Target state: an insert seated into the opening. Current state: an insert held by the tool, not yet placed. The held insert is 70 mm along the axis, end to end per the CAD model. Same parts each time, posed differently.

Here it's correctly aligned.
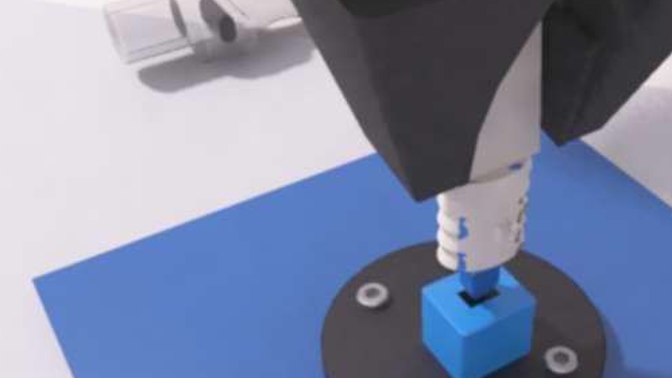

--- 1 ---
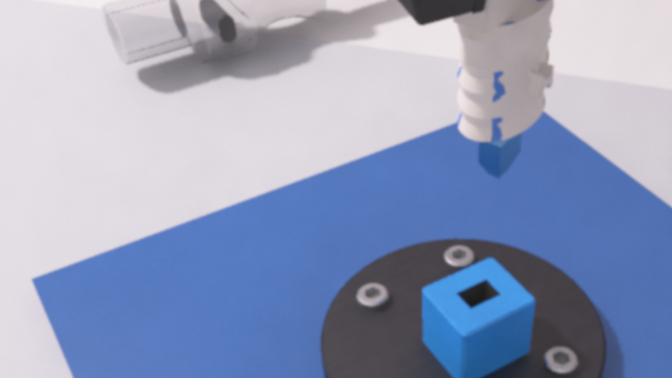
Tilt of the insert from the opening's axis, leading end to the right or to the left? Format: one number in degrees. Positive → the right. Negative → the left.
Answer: 1.1

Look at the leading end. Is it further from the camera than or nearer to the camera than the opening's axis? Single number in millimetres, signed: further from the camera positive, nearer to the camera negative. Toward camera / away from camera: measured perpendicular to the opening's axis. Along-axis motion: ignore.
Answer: -0.7

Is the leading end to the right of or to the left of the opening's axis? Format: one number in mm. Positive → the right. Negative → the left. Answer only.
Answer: 2.0

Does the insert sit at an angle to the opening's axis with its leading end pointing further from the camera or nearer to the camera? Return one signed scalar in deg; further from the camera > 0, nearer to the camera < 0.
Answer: 3.6
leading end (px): [498, 171]
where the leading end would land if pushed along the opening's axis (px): [490, 297]
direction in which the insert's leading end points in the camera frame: [0.02, 0.68, 0.73]

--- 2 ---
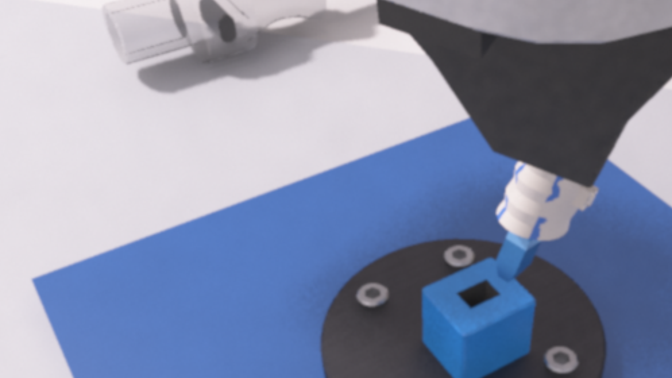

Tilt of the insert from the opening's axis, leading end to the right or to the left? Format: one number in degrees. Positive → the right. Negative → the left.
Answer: -17.2

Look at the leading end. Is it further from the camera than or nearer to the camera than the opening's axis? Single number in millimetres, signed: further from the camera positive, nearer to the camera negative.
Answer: -5.2

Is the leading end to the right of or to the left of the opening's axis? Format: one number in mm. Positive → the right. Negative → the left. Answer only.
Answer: 4.5

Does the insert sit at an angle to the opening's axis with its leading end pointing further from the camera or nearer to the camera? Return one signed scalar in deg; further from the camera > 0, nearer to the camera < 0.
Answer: -13.5

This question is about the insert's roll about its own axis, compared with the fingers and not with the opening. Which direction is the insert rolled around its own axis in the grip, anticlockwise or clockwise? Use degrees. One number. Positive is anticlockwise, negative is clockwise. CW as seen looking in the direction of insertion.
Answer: -11.0
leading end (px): [507, 276]
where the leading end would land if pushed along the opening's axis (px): [503, 317]
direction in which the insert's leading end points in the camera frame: [-0.32, 0.81, 0.50]

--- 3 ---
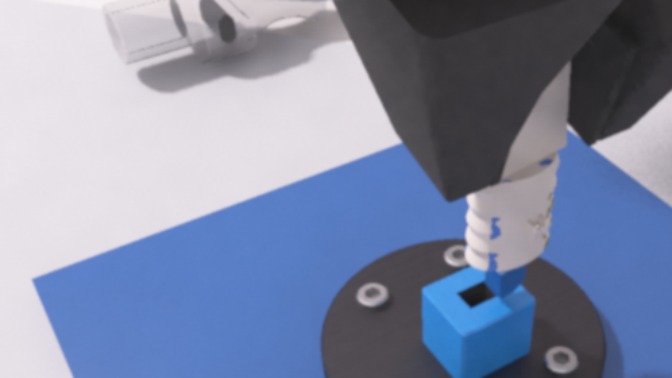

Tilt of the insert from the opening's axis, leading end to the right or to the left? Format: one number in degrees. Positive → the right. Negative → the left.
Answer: 0.0

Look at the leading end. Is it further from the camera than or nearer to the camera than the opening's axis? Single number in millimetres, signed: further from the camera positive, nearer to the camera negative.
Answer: -0.7

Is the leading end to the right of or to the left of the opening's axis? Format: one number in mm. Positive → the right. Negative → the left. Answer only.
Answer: 4.3

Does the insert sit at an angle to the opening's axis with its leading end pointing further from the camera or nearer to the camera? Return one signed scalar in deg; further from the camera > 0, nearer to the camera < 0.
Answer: 0.0

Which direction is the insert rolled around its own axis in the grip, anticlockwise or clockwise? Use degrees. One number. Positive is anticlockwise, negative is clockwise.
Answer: 5.9
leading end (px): [503, 292]
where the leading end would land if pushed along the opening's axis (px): [503, 298]
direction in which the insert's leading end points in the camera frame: [0.00, 0.73, 0.69]

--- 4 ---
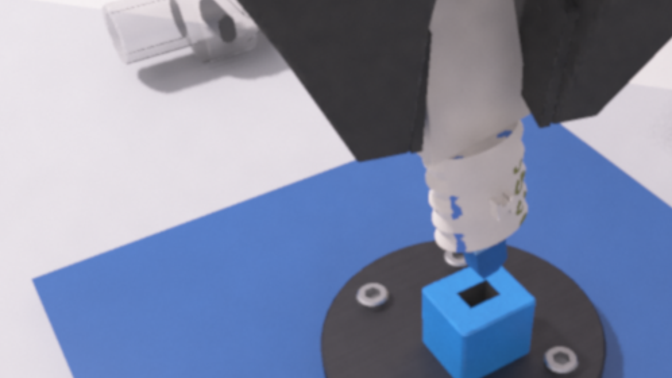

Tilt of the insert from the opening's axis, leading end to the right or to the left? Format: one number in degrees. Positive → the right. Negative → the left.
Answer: 6.8

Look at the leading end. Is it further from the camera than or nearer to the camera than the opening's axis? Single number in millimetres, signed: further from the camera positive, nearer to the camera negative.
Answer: -4.5

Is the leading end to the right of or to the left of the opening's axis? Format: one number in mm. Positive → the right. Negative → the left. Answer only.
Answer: 1.2

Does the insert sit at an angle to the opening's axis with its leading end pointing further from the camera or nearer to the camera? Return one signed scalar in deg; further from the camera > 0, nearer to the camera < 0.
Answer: 3.3

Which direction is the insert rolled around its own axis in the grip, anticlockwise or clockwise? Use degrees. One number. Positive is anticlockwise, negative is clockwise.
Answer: 15.9
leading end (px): [487, 271]
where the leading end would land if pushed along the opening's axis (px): [484, 313]
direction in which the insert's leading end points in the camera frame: [0.12, 0.69, 0.72]

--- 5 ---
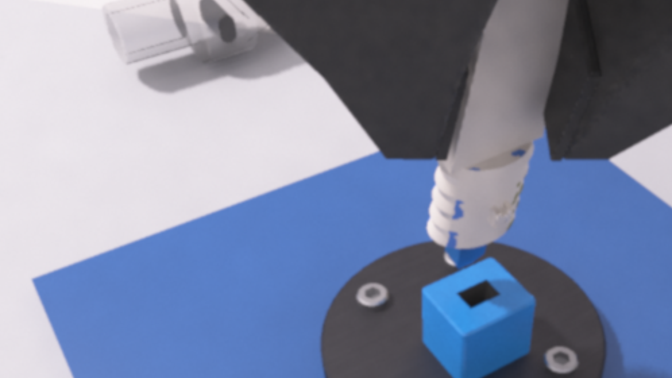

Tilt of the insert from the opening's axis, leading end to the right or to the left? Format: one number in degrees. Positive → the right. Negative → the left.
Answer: -6.5

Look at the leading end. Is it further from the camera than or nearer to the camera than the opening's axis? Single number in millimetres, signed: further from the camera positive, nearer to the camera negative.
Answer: 2.7

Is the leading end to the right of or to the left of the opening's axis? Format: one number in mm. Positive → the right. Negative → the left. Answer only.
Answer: -3.0

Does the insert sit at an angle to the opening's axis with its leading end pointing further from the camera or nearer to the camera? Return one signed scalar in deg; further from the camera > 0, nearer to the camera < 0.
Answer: 8.6

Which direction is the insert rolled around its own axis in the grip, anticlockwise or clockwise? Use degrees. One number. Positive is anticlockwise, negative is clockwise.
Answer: 27.1
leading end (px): [462, 262]
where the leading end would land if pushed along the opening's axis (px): [461, 282]
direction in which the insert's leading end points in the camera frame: [-0.11, 0.61, 0.79]

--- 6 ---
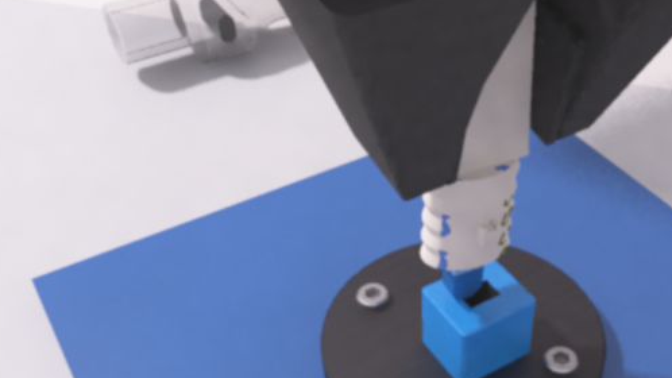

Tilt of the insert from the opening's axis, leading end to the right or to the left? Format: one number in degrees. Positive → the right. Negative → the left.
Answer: -2.3

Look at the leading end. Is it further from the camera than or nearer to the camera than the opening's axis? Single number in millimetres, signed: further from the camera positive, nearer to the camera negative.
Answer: -0.8

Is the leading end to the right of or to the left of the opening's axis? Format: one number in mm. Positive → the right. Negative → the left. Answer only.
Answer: -3.1

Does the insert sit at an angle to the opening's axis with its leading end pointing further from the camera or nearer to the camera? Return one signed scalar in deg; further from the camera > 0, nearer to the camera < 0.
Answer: -1.6

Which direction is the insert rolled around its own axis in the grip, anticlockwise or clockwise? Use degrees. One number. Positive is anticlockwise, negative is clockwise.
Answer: -3.9
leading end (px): [460, 295]
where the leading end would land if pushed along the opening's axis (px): [460, 296]
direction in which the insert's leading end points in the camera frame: [-0.04, 0.74, 0.67]

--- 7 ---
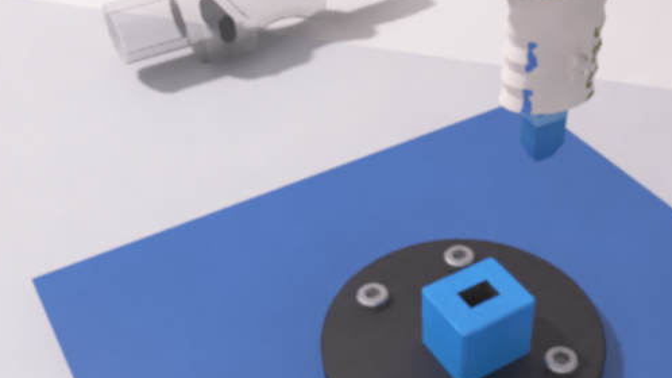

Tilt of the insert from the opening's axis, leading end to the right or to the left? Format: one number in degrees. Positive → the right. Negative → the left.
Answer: -0.4

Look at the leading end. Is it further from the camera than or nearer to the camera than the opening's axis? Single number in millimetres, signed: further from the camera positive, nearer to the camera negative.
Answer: 6.4

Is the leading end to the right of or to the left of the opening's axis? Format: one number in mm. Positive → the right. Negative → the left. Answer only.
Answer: 8.3

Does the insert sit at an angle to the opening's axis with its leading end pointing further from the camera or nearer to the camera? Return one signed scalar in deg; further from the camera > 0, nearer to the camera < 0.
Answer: -2.4
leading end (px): [540, 156]
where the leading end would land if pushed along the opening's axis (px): [527, 272]
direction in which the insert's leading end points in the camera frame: [-0.02, 0.75, 0.66]
